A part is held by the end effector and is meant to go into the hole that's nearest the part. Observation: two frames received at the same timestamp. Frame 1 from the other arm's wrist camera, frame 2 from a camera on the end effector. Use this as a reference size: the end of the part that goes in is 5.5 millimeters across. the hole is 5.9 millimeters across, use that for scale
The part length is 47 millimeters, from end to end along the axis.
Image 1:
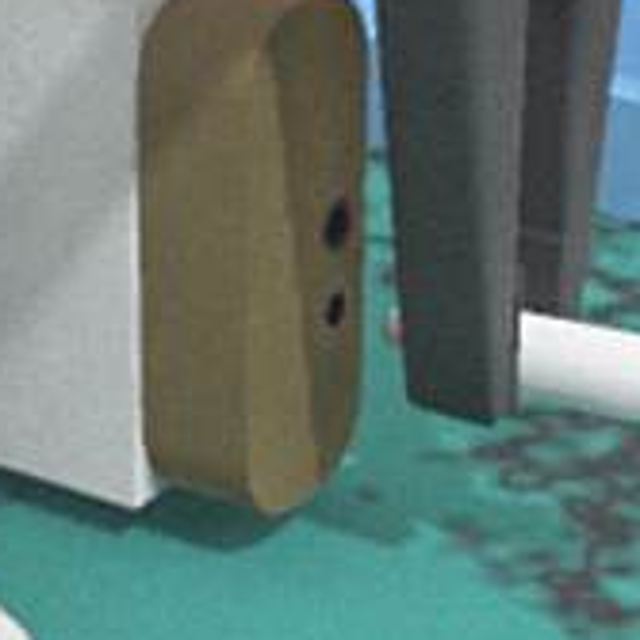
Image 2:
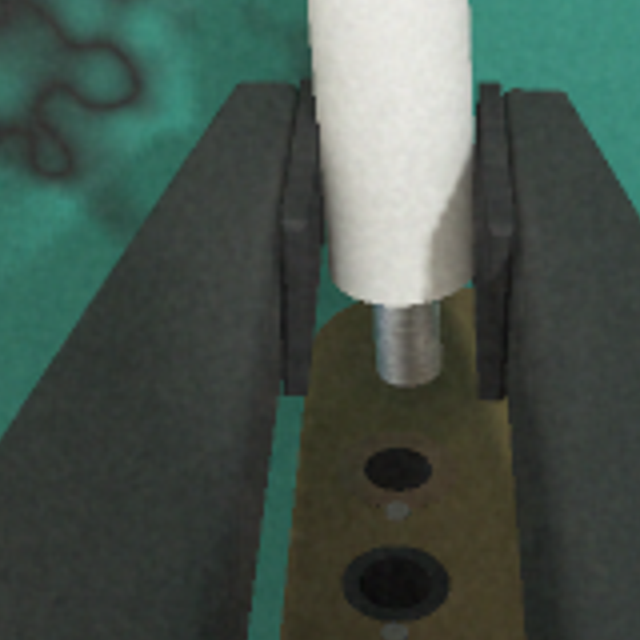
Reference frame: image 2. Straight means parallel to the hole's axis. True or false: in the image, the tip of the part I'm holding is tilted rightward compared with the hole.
True
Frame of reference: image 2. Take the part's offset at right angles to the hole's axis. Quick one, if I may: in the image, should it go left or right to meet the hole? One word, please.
left
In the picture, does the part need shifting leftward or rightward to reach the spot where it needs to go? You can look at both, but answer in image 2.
It needs shifting leftward.
